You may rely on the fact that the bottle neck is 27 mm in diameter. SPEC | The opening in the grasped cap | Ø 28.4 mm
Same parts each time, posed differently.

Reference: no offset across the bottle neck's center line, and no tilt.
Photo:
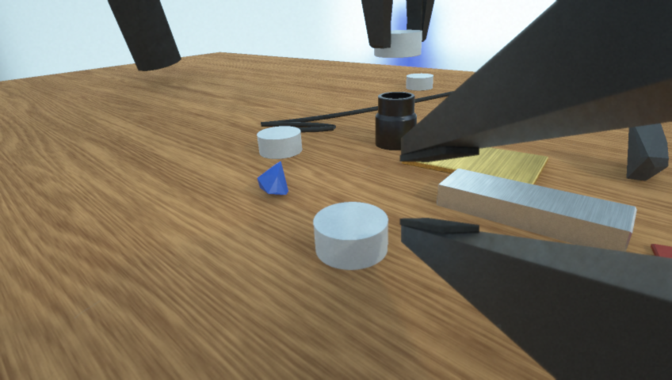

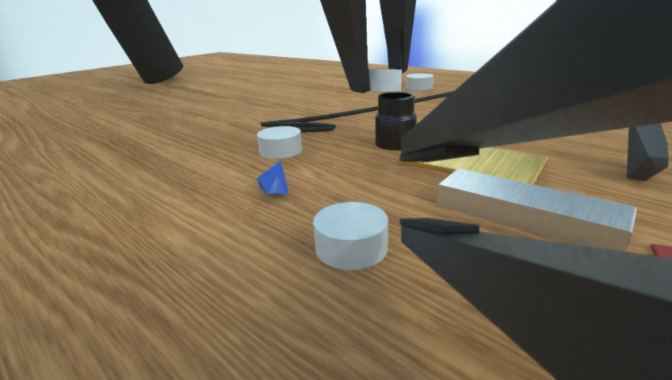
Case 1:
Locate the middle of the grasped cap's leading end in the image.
(378, 91)
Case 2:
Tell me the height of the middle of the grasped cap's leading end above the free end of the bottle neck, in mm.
3.1 mm

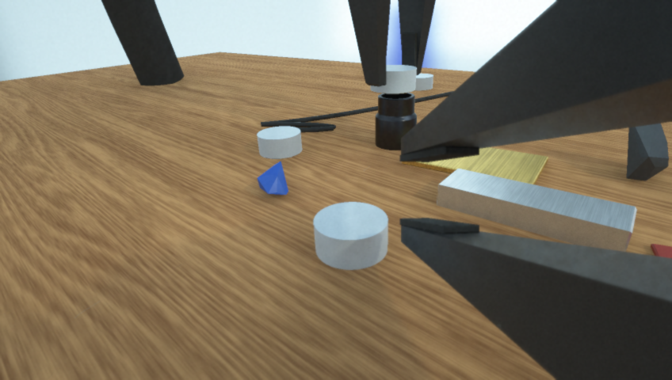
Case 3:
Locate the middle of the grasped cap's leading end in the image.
(392, 89)
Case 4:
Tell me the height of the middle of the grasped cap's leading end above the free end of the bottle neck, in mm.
4.5 mm

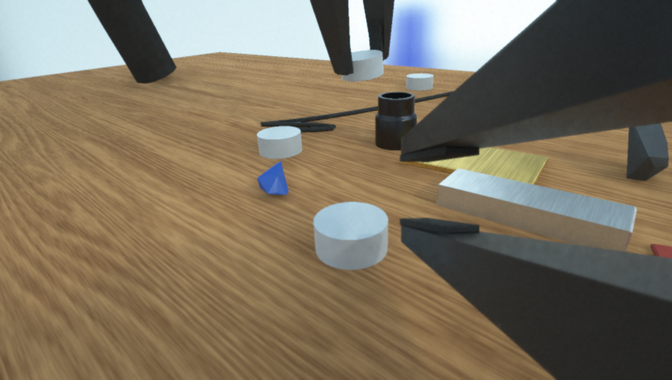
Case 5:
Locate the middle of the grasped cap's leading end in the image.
(362, 75)
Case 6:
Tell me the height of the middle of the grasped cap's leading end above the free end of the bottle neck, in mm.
12.1 mm

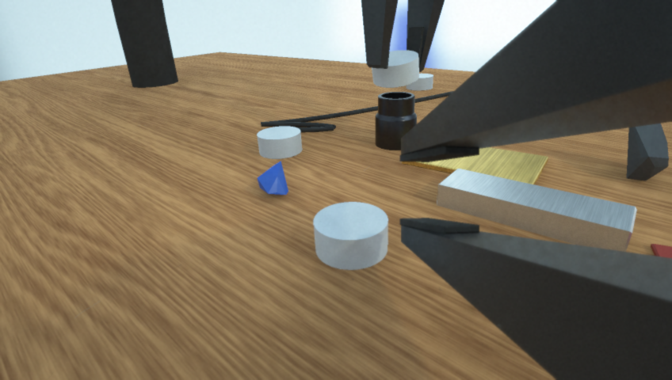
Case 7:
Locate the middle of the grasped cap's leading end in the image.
(396, 78)
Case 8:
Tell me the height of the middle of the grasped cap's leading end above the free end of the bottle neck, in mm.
12.4 mm

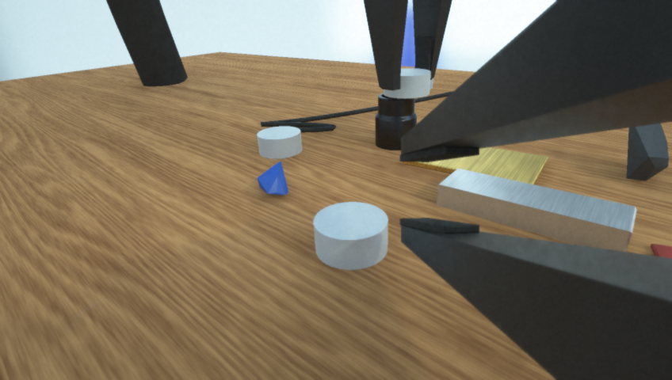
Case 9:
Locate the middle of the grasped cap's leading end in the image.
(406, 93)
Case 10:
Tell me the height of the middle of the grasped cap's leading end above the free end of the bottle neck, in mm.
2.4 mm

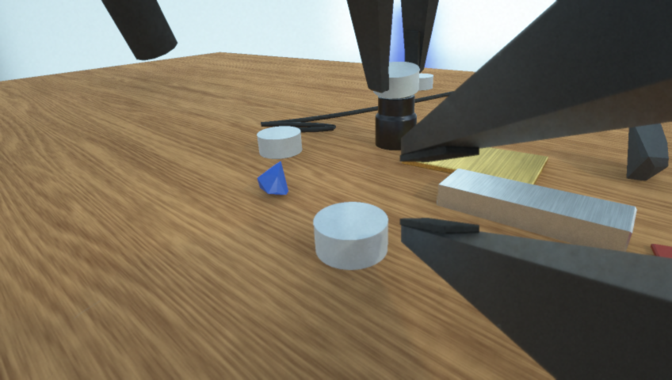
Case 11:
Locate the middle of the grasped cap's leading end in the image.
(395, 89)
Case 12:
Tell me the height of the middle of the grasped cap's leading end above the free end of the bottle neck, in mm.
4.6 mm

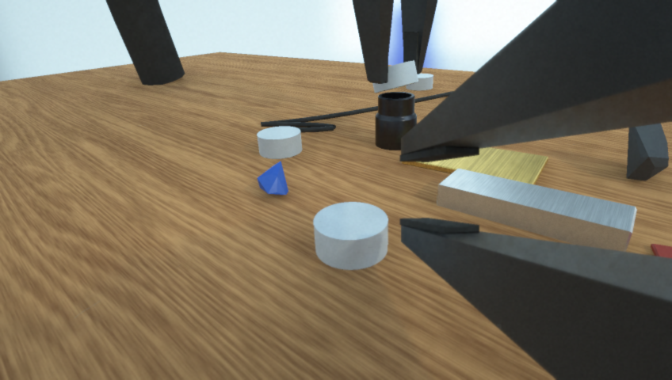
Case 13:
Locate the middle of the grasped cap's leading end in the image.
(396, 87)
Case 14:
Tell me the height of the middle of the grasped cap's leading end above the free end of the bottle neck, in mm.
5.1 mm
